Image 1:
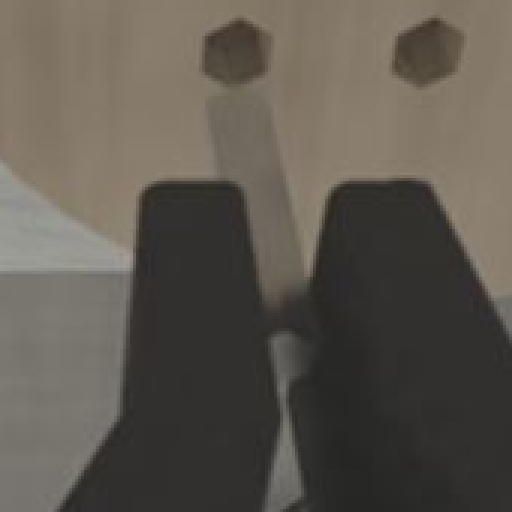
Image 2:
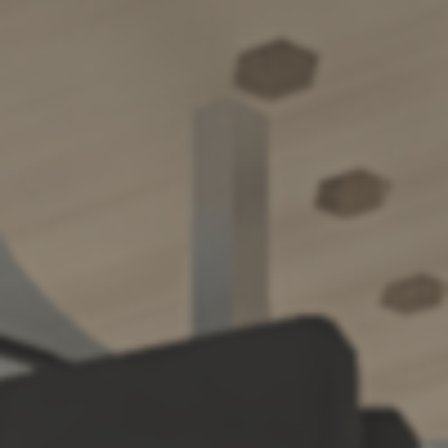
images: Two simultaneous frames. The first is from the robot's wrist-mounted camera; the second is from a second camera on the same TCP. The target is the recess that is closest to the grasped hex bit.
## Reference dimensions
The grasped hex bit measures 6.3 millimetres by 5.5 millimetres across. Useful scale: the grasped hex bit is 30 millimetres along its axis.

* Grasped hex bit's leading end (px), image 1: (234, 112)
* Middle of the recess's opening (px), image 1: (236, 54)
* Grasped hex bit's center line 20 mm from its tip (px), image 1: (262, 262)
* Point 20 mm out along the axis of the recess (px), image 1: (267, 172)
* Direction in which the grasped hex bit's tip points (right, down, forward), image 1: [0.00, -0.72, 0.69]
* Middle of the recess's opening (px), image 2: (275, 70)
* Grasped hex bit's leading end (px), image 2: (228, 121)
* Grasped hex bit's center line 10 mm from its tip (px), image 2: (228, 237)
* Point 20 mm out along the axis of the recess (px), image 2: (305, 298)
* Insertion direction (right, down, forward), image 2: [-0.10, -0.89, 0.44]
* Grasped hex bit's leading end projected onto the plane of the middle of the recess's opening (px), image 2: (225, 86)
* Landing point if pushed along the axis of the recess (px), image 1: (230, 95)

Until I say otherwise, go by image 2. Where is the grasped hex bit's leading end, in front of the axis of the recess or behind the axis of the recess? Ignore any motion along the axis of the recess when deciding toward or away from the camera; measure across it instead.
Behind

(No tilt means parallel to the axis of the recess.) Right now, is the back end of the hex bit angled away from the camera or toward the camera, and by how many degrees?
Away from the camera, 2 degrees

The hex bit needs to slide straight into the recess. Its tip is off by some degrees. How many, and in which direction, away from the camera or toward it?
2 degrees, toward the camera.
